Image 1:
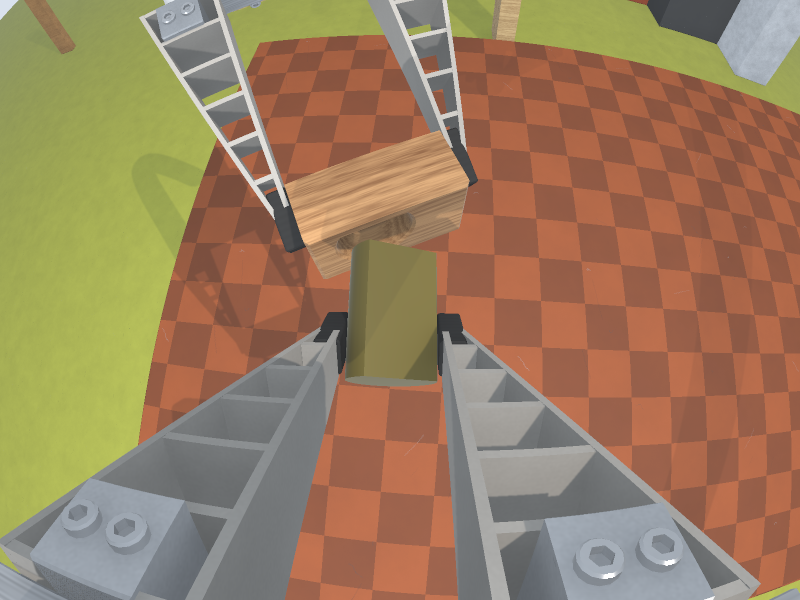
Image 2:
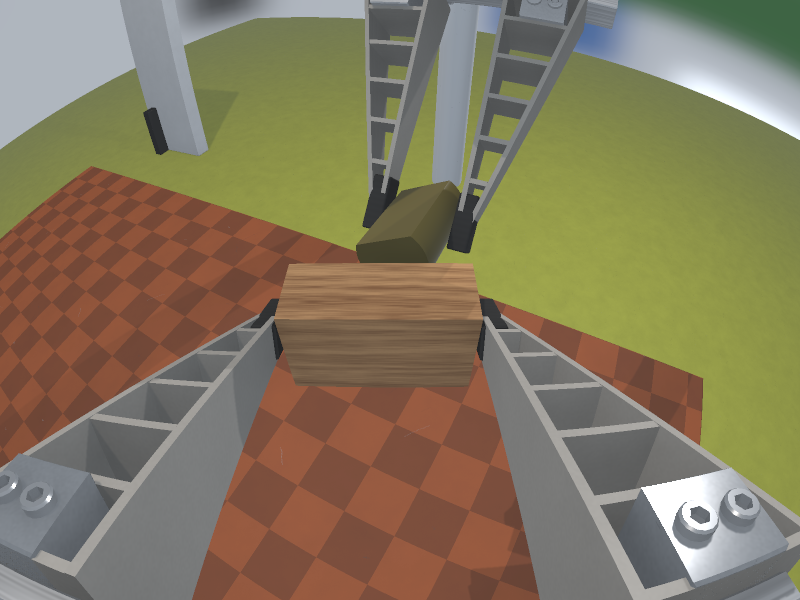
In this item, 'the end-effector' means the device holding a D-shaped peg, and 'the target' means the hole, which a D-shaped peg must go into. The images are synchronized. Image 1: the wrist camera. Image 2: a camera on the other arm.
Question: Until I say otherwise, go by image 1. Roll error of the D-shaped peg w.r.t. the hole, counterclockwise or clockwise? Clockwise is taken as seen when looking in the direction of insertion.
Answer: Clockwise
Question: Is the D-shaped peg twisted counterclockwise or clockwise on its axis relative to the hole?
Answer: Clockwise
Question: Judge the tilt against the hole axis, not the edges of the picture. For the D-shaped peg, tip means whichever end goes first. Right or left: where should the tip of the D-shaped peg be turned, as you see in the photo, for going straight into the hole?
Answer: left
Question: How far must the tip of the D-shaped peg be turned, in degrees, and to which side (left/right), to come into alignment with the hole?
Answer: 23 degrees, left
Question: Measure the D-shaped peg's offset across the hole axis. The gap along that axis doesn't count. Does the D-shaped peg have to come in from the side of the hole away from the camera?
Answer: No
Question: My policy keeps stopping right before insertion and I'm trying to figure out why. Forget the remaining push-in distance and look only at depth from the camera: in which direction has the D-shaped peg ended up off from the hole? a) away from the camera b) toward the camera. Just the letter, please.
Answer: b
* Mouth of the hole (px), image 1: (376, 237)
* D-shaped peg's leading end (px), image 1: (394, 255)
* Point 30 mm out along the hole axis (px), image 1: (409, 313)
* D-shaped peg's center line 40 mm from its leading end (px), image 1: (391, 377)
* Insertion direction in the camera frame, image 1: [-0.38, -0.88, 0.29]
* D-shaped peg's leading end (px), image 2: (391, 259)
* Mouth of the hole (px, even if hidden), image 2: (398, 290)
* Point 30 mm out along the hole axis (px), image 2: (398, 237)
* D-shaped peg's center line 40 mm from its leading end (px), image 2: (430, 203)
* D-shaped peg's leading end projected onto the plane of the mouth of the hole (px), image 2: (391, 280)
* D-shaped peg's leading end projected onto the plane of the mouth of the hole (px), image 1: (382, 228)
